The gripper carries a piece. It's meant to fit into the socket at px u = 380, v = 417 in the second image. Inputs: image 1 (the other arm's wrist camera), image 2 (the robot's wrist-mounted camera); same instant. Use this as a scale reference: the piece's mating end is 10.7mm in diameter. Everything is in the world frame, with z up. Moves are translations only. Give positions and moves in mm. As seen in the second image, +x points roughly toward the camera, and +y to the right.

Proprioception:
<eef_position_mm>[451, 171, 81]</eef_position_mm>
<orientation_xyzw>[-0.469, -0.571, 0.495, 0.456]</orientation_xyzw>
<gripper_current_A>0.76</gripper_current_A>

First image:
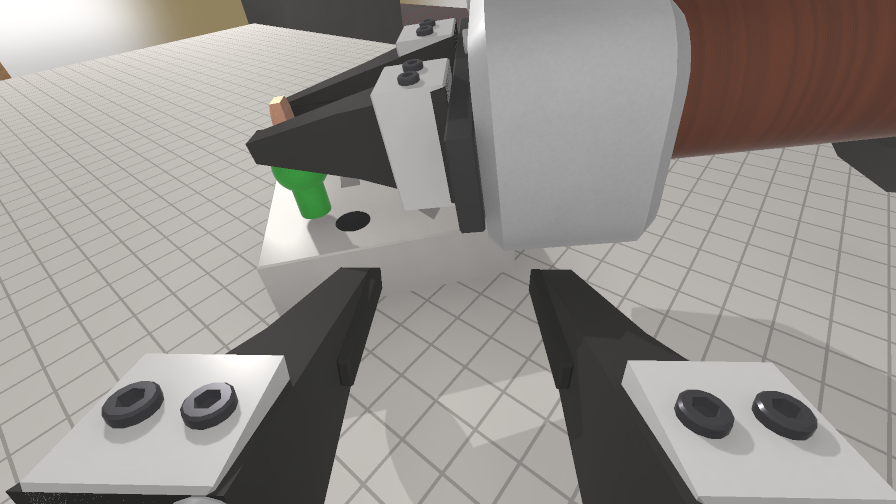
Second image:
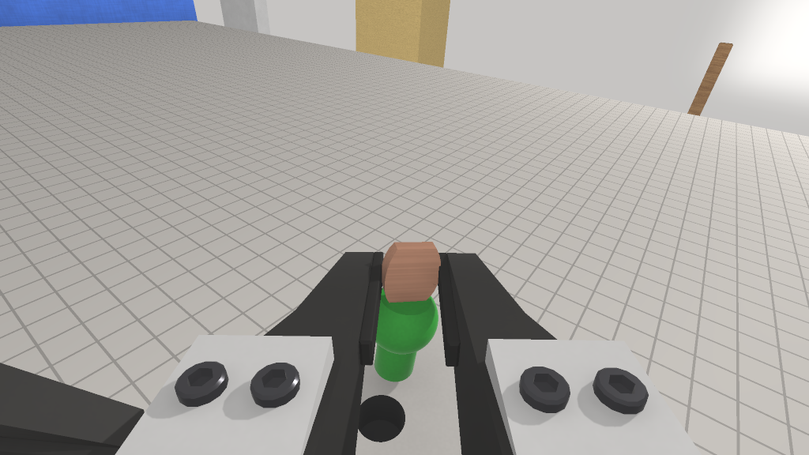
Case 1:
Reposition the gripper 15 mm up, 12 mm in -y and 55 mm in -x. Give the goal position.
[396, 159, 96]
